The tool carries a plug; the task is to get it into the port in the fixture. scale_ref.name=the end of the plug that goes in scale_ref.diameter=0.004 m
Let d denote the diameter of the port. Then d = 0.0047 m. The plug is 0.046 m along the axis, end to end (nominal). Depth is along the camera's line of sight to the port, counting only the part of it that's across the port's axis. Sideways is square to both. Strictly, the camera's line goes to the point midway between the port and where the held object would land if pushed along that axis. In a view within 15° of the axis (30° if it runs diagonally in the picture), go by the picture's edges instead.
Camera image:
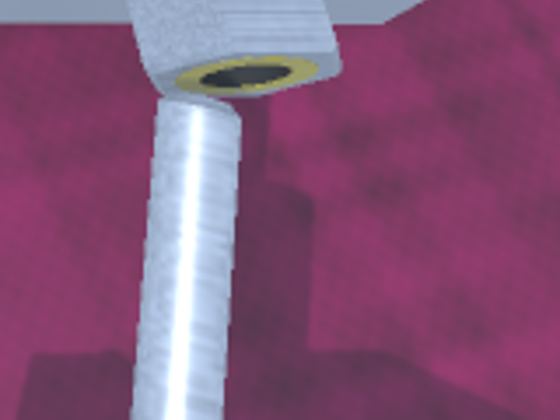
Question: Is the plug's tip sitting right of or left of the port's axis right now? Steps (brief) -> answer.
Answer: Tip at [200, 98], port at [245, 75]
Gap along the axis ≈ 1.6 mm
Pushed straight in, it lands at [191, 67]
Its miss has a component of 50.2 px left
Scale that way ≈ 20.0 px/mm
Offset = 50.2 / 20.0 = 2.5 mm
Final answer: left
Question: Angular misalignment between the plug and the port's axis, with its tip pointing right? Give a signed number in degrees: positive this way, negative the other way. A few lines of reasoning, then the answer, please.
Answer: Tip at [200, 98]
10 mm back along its center line: [184, 302]
If it were straight, that would be at [258, 309]
The difference has a component of 71.8 px left
At about 21.62 px/mm, that's 71.8 / 21.62 = 3.3 mm
Its rear end leans asin(3.3 / 10) = 19° that way, so its tip points right
Final answer: 19
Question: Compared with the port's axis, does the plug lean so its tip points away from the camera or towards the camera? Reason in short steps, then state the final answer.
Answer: If it were straight, the plug would be seen about 77° from end-on
It's seen about 84° from end-on
Its rear end leans 84 - 77 = 7° away from the camera, so its tip points towards the camera
Final answer: towards
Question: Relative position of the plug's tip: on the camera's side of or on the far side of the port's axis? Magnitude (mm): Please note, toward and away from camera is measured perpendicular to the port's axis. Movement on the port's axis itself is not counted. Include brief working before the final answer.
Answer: Tip at [200, 98], port at [245, 75]
Gap along the axis ≈ 1.6 mm
Pushed straight in, it lands at [191, 67]
Its miss has a component of 14.2 px towards the camera
Scale that way ≈ 4.74 px/mm
Offset = 14.2 / 4.74 = 3.0 mm
Final answer: camera's side, 3.0 mm
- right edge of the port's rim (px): [292, 70]
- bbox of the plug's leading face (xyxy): [171, 91, 229, 105]
